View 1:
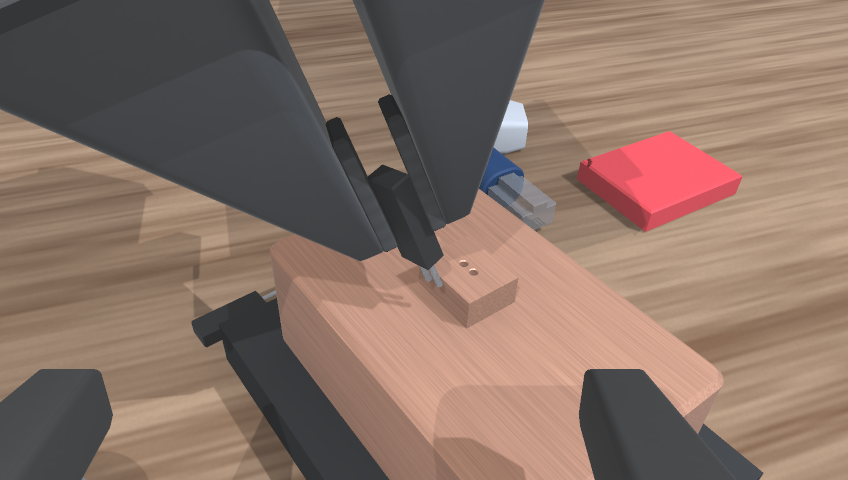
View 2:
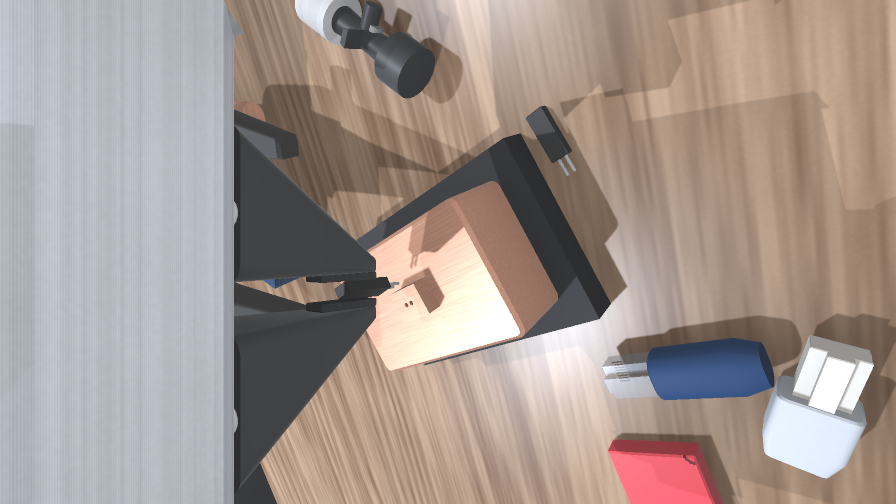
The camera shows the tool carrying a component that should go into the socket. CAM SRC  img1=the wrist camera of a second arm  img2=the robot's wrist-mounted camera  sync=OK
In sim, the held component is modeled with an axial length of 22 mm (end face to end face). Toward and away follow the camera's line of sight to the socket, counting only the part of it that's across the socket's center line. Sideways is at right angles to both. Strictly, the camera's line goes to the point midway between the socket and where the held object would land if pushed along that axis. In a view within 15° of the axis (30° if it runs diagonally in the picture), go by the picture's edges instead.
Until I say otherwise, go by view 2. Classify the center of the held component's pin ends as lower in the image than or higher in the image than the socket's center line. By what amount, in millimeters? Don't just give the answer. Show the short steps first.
Tip at [395, 285], socket at [408, 304]
Gap along the axis ≈ 0.8 mm
Pushed straight in, it lands at [397, 284]
Its miss has a component of 22.9 px up in the image
Scale that way ≈ 3.15 px/mm
Offset = 22.9 / 3.15 = 7.3 mm
Final answer: 7.3 mm higher
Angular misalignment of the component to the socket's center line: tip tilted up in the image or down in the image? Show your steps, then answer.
Tip at [395, 285]
20 mm back along its center line: [347, 289]
If it were straight, that would be at [348, 312]
The difference has a component of 19.5 px up in the image
At about 3.56 px/mm, that's 19.5 / 3.56 = 5.5 mm
Its tail end leans asin(5.5 / 20) = 16° that way, so its tip points down in the image
Final answer: Down
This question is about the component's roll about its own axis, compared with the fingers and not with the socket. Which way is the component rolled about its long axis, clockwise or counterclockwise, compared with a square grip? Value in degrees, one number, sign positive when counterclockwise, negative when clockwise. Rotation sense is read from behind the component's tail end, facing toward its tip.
+29
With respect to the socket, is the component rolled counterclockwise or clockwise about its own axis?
Counterclockwise
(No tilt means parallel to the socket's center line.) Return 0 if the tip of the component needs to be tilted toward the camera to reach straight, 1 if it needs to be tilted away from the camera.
0
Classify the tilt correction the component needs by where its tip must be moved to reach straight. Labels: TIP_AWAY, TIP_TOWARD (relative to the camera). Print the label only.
TIP_TOWARD
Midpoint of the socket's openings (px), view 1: [468, 267]
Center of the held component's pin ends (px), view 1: [434, 282]
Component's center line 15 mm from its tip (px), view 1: [403, 212]
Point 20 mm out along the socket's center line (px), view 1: [478, 166]
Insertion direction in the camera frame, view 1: [-0.03, 0.76, 0.64]
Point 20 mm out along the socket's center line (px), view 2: [362, 333]
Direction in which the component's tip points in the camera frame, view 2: [0.57, 0.00, 0.82]
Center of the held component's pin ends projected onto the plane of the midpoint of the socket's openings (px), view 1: [434, 285]
